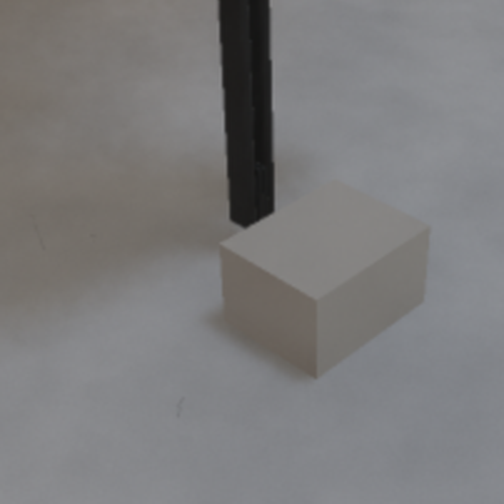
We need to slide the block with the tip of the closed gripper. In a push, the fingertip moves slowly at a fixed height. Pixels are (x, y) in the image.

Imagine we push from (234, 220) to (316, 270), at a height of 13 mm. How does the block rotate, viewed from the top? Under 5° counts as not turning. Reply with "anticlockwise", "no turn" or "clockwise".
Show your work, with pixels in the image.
In the image, it goes mostly right.
The center of mass is at (326, 273).
The push's line passes through the center of mass.
Pushing right, through the center of mass, slides it with almost no turn.
Answer: no turn
